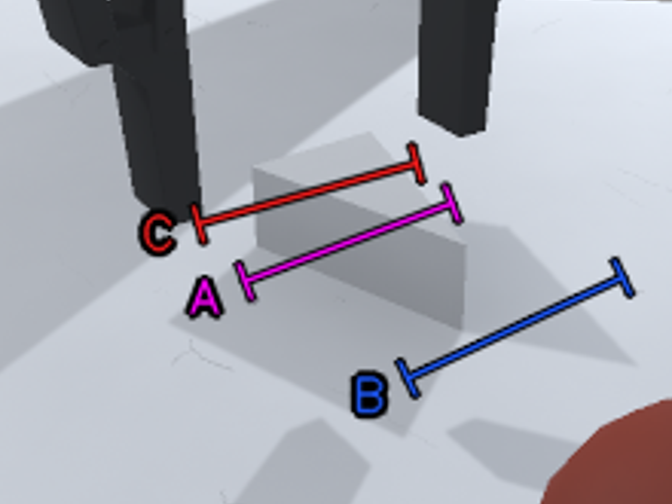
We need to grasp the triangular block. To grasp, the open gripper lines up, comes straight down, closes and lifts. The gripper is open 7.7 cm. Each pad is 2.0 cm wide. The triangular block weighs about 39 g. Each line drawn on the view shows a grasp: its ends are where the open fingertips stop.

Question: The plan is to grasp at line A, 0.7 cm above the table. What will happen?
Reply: It's held firmly, and lifts cleanly.
